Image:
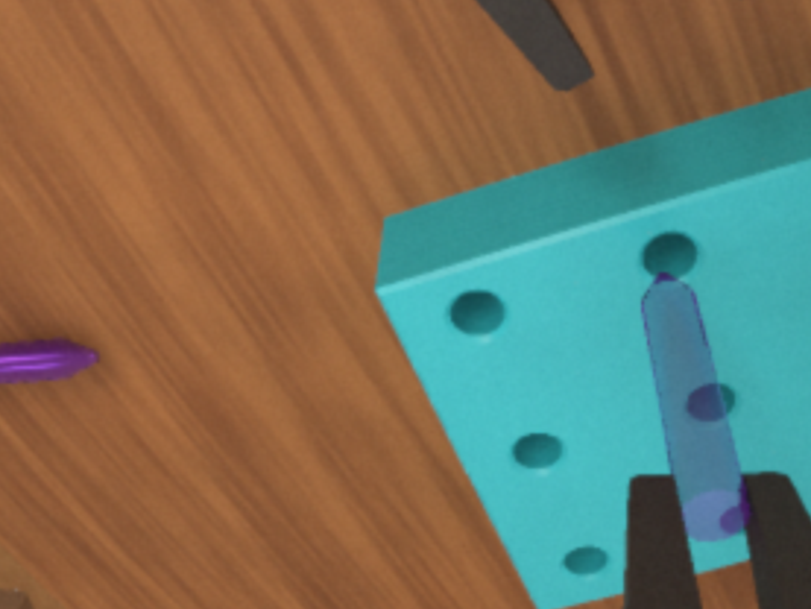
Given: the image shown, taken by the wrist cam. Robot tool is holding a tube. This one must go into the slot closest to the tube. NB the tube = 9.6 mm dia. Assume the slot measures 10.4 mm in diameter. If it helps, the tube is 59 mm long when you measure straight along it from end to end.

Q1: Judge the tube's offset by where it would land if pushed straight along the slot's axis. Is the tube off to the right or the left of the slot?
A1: It's off to the left.
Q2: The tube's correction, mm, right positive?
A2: 2 mm
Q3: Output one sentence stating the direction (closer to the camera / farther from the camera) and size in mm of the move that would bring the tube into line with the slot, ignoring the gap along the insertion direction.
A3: Move it 2 mm farther from the camera.
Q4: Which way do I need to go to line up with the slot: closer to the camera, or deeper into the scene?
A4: Deeper into the scene.
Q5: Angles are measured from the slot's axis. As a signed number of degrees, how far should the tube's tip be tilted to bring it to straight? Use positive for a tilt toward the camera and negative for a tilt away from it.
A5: +2°
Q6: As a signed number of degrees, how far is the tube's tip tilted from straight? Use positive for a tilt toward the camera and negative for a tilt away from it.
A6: -2°
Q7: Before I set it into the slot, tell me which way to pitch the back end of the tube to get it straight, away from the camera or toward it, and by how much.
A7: Away from the camera by 2°
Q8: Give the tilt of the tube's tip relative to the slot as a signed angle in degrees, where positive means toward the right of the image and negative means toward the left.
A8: +2°
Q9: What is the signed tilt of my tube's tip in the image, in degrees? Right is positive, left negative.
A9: 2°
